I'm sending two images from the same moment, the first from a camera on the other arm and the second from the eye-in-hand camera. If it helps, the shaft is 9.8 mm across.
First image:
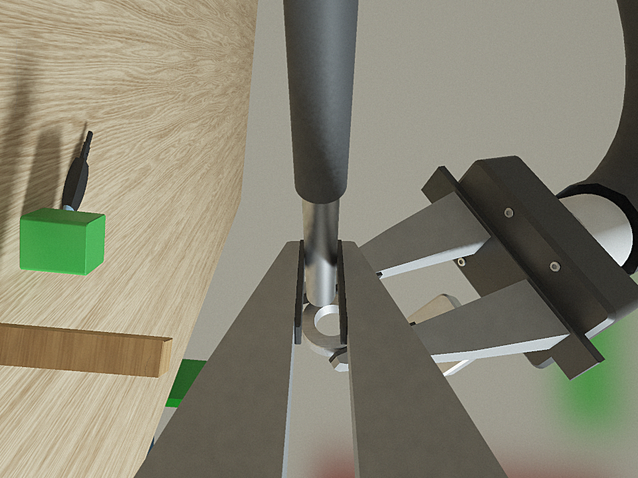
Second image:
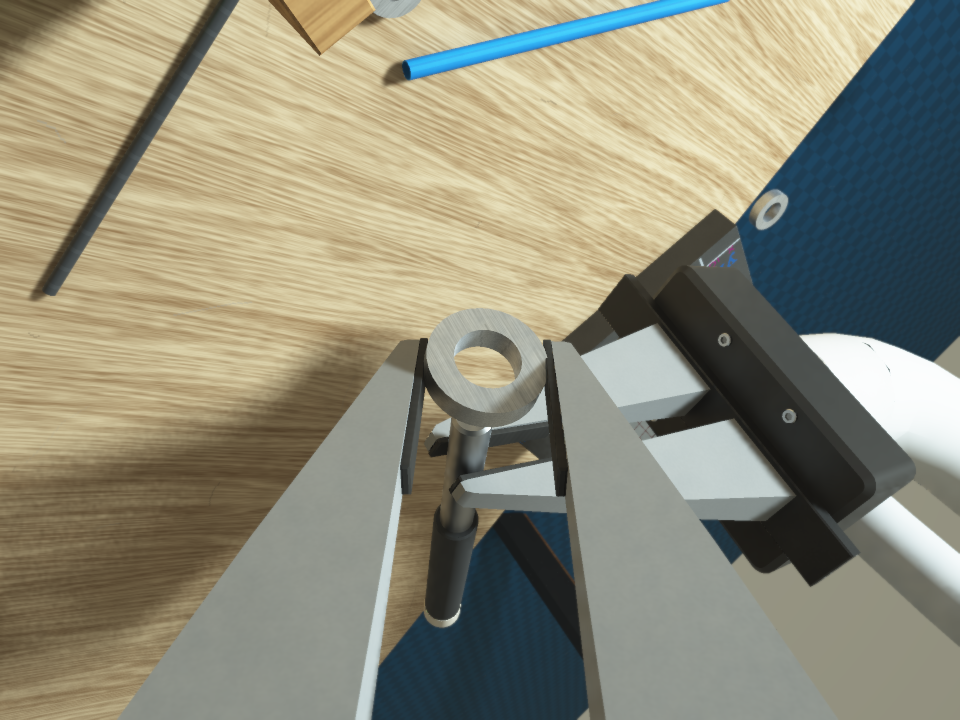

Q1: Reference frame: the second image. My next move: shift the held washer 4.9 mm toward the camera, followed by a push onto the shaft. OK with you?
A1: No. That move goes the wrong way. Swing the held washer's back end 6° left, pivoting on its leading end. Shift the held washer 4.9 mm away from the camera. Then push it straight on.
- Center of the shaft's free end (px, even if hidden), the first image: [320, 295]
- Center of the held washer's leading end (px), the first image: [332, 320]
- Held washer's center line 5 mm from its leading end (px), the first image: [332, 326]
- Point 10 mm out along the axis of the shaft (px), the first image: [320, 308]
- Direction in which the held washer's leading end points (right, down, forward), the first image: [-0.08, -0.63, -0.77]
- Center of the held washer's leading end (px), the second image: [482, 374]
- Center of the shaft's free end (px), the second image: [472, 416]
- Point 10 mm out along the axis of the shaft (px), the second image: [476, 392]
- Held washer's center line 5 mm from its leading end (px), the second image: [487, 361]
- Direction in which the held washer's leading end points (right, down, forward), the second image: [-0.20, 0.54, 0.82]
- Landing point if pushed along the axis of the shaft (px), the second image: [472, 434]
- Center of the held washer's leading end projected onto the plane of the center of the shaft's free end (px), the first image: [333, 288]
